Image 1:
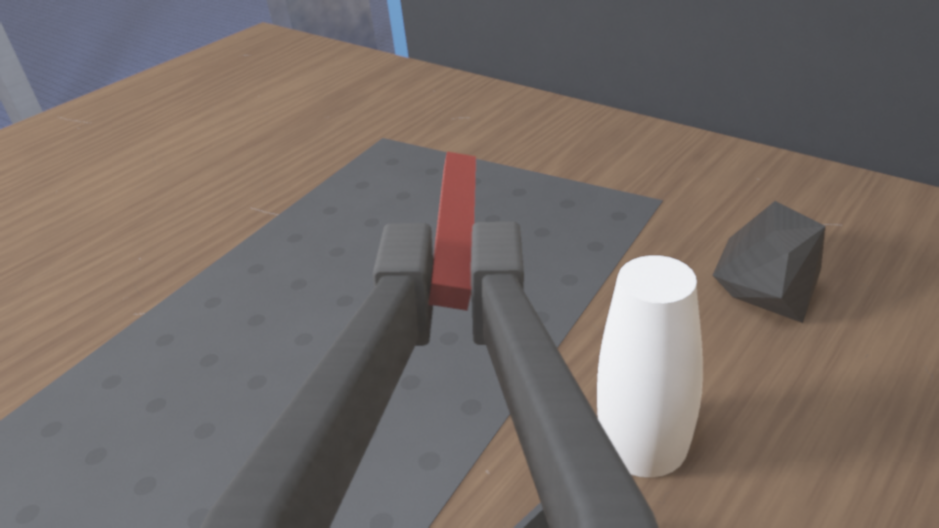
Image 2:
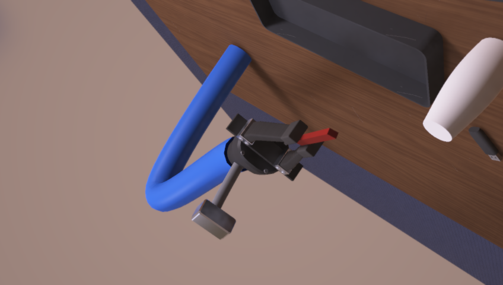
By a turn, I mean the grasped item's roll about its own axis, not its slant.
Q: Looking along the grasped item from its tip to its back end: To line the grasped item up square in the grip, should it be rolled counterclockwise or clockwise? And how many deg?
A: 12 degrees clockwise
